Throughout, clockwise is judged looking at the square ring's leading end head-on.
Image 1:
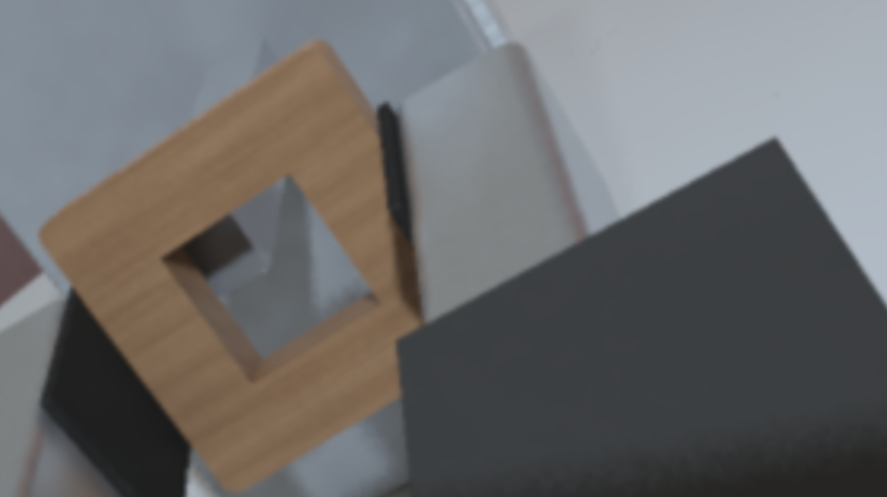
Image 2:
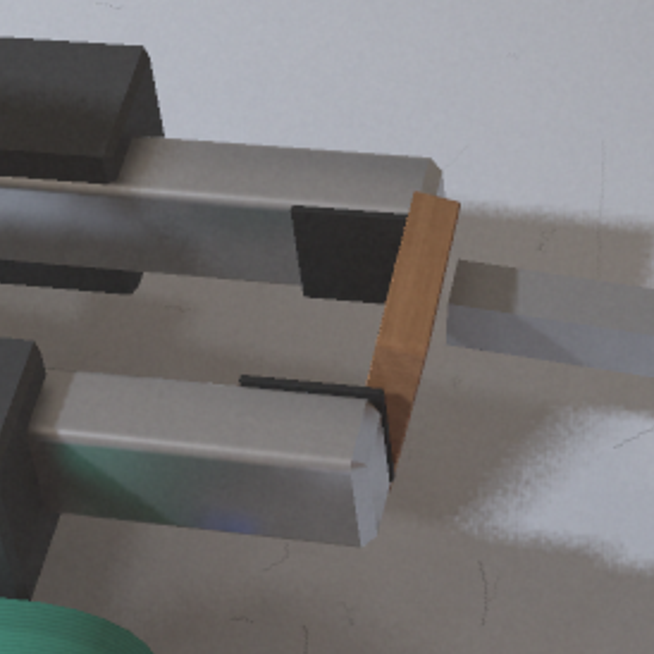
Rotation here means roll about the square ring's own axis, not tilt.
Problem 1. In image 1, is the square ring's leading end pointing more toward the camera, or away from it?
Away
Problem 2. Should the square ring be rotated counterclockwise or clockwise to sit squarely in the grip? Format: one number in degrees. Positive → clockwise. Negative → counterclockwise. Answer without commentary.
-3
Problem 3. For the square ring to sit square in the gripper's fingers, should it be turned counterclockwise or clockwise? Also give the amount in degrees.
3 degrees counterclockwise
